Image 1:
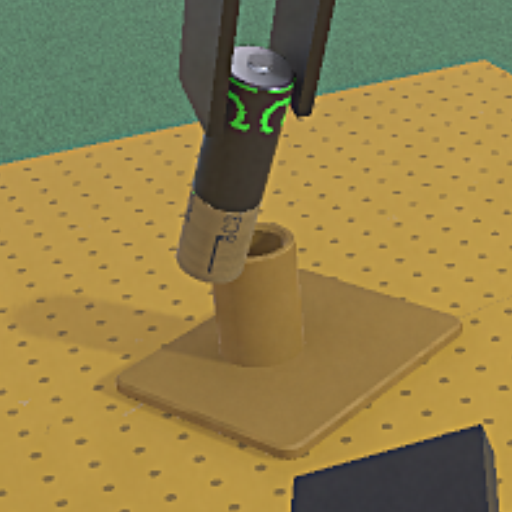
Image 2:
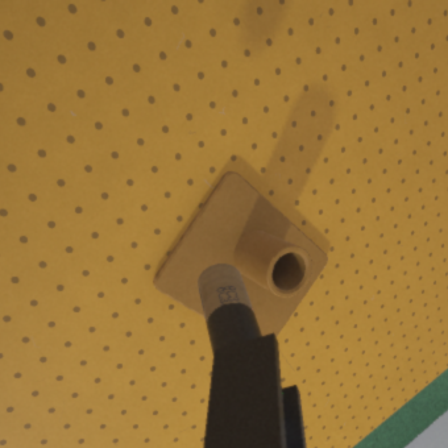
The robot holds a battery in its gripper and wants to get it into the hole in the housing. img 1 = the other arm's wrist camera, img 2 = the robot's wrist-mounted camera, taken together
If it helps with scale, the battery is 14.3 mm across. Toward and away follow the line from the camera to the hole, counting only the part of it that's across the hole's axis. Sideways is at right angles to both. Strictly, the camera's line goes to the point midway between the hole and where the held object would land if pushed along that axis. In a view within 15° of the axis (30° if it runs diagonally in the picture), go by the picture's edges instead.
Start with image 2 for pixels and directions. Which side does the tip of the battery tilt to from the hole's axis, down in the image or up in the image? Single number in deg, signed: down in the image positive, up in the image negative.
-23

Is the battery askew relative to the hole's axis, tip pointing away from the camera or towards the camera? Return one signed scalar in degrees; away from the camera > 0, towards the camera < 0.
2

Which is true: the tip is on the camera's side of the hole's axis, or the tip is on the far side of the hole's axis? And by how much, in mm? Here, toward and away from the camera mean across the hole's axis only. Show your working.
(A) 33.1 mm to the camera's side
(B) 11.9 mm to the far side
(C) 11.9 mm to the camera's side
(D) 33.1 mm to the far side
Image 2: tip at (219, 281), hole at (290, 272)
Image 1: tip at (209, 261), hole at (250, 240)
Let g be the gap along the axis, d the offset away from image 2's camera, and s the offset downward in image 2
s ≈ 15.3 mm
In image 2 it looks -19.0 mm out along the axis: 0.61 g + 0.79 d - 0.06 s = -19.0
In image 1 it looks -3.5 mm out along the axis: 0.9 g + 0.34 d - 0.27 s = -3.5
Solving: g = 13.2 mm, d = -33.1 mm
Answer: A

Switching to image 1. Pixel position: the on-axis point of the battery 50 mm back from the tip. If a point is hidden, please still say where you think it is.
(259, 66)

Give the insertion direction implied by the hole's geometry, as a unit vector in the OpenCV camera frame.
[0.03, 0.87, 0.50]

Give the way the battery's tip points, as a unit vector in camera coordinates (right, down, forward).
[-0.29, 0.70, 0.65]

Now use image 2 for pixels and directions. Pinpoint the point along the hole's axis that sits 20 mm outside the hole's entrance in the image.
(321, 288)

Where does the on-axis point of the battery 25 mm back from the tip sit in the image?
(234, 334)

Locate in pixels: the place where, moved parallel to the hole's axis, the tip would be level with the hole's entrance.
(204, 270)

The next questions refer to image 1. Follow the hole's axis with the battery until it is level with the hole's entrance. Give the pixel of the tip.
(216, 315)

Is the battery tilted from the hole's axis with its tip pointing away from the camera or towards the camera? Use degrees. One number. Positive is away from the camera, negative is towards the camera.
16
